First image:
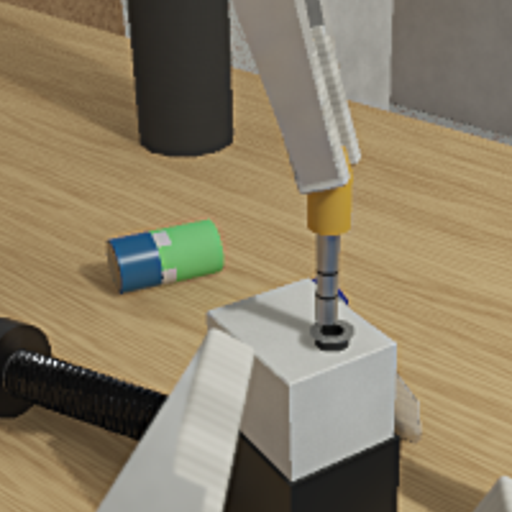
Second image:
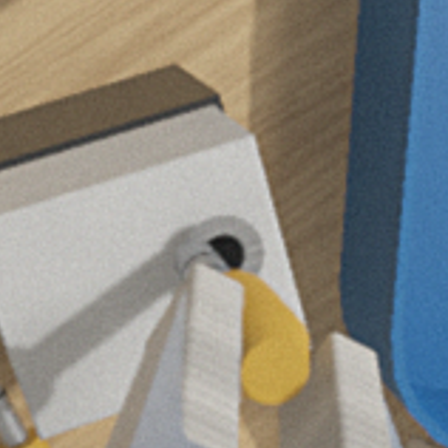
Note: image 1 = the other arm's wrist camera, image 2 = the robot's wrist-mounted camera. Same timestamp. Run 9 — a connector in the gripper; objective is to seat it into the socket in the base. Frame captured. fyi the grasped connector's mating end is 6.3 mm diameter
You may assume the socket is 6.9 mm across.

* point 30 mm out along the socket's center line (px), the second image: (267, 317)
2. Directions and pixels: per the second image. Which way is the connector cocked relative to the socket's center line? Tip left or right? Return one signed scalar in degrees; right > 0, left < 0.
0
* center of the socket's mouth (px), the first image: (332, 330)
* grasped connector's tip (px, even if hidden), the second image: (193, 259)
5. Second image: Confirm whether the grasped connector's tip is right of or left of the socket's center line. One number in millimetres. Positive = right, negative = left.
-4.6
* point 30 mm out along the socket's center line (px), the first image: (332, 233)
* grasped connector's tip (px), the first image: (326, 322)
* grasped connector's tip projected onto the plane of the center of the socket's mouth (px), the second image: (193, 259)
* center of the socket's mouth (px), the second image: (223, 255)
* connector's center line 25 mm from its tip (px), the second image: (226, 305)
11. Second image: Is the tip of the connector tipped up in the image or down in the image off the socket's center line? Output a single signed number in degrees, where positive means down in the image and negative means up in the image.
2
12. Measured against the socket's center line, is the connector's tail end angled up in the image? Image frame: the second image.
yes
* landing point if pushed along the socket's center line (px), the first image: (326, 322)
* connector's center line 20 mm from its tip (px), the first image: (327, 259)
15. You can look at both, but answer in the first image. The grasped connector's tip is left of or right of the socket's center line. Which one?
left
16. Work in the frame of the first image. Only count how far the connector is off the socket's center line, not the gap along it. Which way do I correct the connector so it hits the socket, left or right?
right
